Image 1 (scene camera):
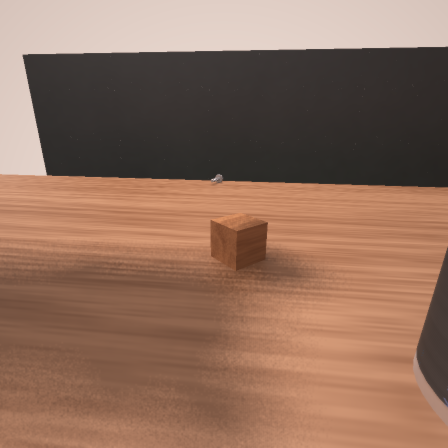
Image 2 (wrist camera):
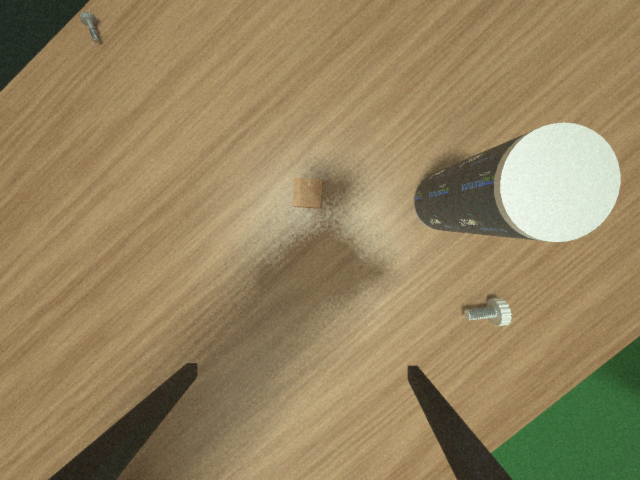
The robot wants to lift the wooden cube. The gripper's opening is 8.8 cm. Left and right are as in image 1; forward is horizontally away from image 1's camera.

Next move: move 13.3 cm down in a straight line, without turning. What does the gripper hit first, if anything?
Nothing
